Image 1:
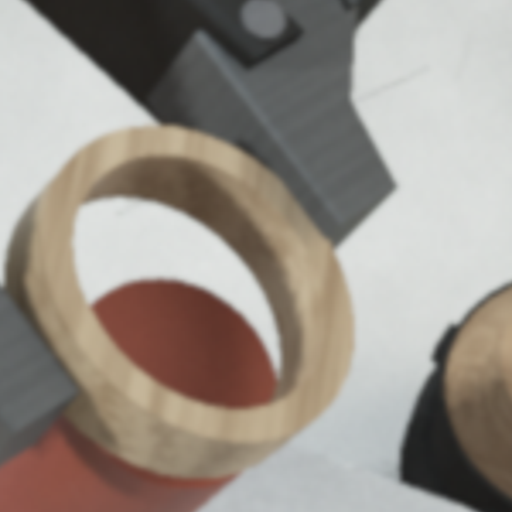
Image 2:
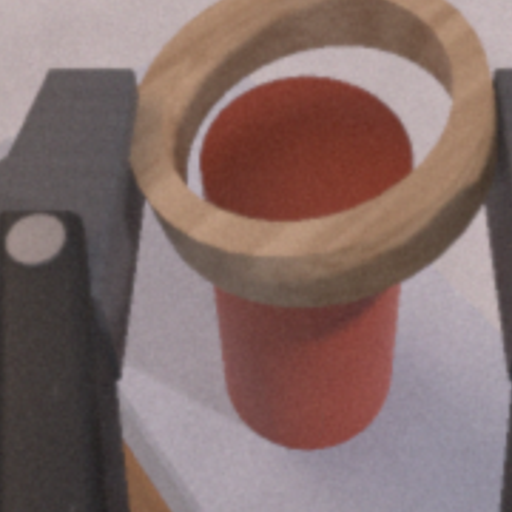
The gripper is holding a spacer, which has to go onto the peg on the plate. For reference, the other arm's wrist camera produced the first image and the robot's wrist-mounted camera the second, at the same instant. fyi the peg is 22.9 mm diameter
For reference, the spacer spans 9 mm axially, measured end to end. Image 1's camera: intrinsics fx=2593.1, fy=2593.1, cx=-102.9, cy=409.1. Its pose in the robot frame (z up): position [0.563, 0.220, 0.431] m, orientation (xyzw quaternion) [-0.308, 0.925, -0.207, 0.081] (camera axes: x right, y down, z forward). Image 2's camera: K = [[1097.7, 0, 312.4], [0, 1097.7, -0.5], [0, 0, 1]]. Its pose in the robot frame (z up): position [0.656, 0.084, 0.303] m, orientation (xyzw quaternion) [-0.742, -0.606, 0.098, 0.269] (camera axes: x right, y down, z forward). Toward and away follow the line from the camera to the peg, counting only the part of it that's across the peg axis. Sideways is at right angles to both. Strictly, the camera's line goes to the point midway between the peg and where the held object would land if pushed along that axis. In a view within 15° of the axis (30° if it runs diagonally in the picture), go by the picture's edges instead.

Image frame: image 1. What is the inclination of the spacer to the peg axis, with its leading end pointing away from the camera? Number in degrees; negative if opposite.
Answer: -11

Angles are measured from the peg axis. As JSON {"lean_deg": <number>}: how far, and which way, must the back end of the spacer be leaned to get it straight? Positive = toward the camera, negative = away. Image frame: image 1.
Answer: {"lean_deg": 11}

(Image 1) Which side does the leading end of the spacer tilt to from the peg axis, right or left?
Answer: left

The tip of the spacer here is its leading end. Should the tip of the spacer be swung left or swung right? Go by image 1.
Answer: It should be swung right.

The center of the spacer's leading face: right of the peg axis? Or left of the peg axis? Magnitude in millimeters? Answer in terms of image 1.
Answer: 5 mm left

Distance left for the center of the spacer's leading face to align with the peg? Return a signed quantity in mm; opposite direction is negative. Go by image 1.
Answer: -5
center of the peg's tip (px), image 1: [173, 381]
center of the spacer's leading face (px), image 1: [158, 320]
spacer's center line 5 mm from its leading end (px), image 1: [183, 296]
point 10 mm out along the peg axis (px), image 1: [210, 344]
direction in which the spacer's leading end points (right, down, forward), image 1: [-0.41, 0.44, 0.80]
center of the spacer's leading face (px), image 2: [322, 150]
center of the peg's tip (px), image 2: [306, 156]
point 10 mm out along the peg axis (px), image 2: [306, 95]
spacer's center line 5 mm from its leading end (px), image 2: [312, 119]
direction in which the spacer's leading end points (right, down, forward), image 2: [0.20, 0.70, 0.69]
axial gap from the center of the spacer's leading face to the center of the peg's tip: 8 mm
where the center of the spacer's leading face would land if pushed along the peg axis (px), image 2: [322, 195]
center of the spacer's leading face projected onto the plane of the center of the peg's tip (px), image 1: [132, 349]

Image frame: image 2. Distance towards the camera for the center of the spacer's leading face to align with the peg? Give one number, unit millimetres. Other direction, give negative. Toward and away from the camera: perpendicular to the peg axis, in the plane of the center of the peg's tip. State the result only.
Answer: -5

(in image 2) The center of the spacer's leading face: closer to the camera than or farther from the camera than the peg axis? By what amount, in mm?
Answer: 5 mm closer
